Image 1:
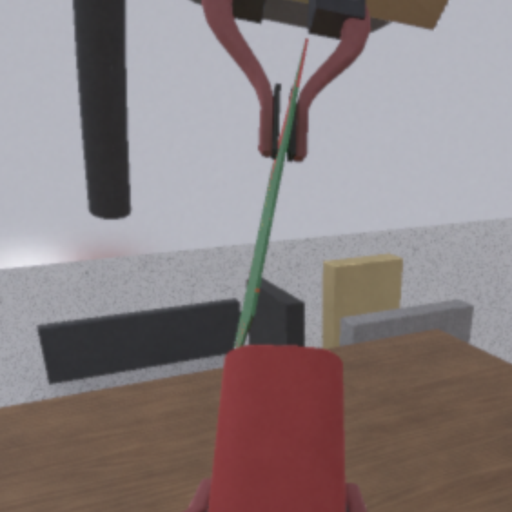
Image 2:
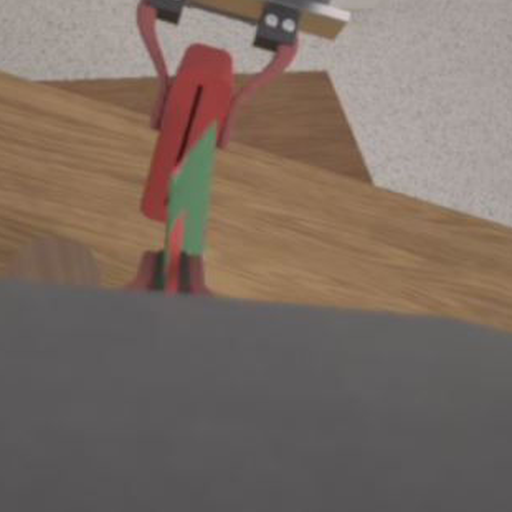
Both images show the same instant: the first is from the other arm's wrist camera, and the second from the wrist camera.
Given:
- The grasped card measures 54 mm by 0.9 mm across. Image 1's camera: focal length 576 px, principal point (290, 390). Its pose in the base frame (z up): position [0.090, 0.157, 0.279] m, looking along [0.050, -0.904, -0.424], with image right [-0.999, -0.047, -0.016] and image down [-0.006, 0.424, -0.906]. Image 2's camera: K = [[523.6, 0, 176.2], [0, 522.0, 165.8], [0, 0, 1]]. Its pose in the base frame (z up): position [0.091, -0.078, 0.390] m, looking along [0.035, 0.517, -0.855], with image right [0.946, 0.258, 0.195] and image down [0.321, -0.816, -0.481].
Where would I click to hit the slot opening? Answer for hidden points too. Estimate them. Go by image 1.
(285, 426)

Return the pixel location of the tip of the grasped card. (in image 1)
(236, 361)

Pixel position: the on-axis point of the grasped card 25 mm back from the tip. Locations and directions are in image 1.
(253, 279)

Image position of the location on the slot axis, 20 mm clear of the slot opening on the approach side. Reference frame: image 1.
(288, 356)

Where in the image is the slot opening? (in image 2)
(182, 150)

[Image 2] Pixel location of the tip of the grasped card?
(208, 191)

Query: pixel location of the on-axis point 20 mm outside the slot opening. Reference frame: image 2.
(176, 170)

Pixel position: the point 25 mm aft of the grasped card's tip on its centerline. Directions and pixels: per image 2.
(199, 211)

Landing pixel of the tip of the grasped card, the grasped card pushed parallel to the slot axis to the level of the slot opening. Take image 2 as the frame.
(211, 168)

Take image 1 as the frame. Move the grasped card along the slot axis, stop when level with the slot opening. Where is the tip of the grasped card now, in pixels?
(230, 432)

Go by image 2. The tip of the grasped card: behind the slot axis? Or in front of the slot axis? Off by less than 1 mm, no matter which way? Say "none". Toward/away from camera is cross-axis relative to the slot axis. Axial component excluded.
Behind

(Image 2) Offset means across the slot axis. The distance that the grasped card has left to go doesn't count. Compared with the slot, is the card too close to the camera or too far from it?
Too far

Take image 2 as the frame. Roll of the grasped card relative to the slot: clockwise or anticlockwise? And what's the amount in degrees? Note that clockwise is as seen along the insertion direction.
12 degrees anticlockwise

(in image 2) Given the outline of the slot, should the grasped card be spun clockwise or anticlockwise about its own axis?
Clockwise

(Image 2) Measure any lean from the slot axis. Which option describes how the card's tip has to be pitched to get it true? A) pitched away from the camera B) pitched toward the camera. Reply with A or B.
B

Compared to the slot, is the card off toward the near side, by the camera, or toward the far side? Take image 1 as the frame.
Toward the far side, 5 mm.

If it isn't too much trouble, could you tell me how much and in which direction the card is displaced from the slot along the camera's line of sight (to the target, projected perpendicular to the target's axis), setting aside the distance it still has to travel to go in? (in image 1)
5 mm away from the camera

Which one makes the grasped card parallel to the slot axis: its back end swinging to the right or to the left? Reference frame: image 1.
Left

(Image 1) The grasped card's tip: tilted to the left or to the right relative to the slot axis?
Left
